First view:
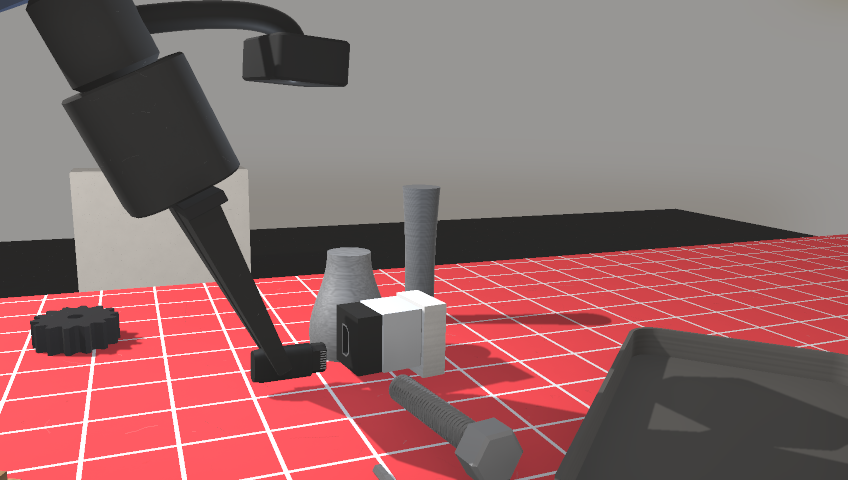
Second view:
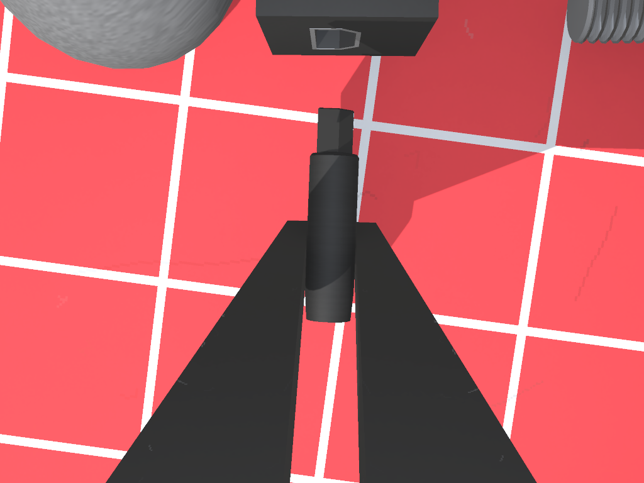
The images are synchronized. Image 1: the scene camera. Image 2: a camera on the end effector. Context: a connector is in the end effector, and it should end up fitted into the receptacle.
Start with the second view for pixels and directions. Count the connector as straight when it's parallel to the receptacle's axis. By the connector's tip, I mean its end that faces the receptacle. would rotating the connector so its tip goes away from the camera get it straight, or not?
no

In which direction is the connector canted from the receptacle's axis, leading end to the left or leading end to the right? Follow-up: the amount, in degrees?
Right, 1.5°

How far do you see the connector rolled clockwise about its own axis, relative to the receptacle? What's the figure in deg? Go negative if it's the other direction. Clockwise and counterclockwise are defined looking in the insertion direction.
0.0

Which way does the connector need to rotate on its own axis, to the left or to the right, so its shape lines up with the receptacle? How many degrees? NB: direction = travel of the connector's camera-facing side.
0.0°

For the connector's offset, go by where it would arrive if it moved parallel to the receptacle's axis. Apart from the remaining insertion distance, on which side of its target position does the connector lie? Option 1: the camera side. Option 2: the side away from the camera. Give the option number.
2

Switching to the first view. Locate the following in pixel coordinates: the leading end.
(324, 357)

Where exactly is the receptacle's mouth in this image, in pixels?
(345, 340)

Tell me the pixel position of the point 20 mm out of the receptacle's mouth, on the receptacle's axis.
(314, 345)

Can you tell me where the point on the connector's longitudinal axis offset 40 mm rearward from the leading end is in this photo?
(259, 365)

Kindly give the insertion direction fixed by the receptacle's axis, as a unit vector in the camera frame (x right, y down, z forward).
[0.87, -0.08, 0.48]

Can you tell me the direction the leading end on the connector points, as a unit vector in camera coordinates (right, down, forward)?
[0.88, -0.05, 0.47]

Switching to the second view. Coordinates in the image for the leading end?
(336, 113)

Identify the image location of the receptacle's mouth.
(335, 39)

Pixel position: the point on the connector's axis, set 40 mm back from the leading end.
(329, 298)

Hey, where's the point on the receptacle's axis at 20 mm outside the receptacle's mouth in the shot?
(334, 138)

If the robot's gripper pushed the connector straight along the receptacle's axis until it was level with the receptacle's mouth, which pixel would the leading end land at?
(336, 47)

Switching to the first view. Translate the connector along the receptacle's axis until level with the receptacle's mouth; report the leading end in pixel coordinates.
(345, 353)

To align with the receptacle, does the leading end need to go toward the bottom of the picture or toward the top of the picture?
Up

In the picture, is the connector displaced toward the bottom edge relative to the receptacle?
Yes

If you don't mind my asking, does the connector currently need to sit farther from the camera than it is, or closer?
closer

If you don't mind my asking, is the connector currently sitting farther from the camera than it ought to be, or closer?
farther
